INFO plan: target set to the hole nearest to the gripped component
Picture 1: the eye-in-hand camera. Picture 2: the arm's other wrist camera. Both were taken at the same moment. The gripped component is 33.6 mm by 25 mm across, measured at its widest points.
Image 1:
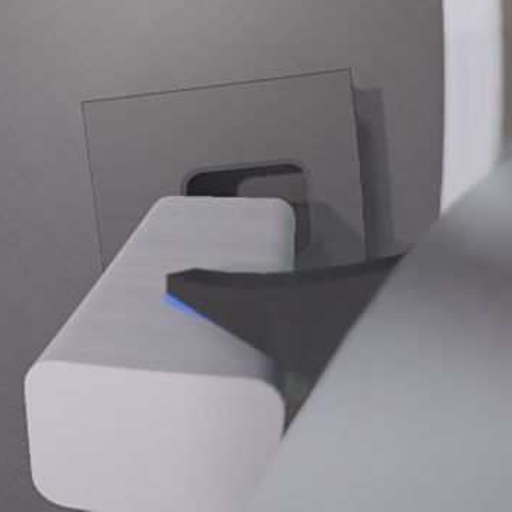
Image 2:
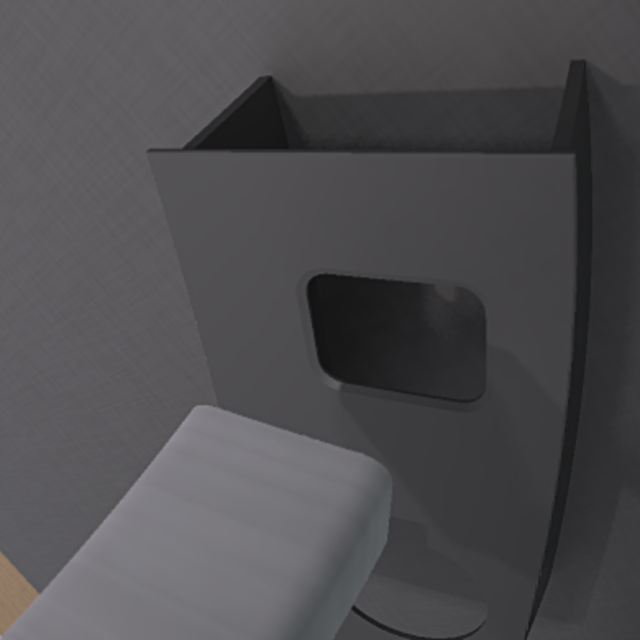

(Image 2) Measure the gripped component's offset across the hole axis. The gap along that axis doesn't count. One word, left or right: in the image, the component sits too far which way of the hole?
left
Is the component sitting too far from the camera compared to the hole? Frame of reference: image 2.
Yes
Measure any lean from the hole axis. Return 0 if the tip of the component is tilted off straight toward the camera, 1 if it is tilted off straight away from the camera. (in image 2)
0
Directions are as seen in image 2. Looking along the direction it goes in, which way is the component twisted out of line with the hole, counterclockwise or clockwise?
It's twisted 7° clockwise out of line.
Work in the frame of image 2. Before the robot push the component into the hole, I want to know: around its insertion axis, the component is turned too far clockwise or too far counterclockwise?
Too far clockwise
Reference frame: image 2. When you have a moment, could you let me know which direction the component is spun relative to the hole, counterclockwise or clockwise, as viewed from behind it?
Clockwise
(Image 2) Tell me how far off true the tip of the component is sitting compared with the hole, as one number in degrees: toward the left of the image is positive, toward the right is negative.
2°
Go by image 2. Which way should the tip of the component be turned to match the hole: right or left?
Right
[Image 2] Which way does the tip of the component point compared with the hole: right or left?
Left
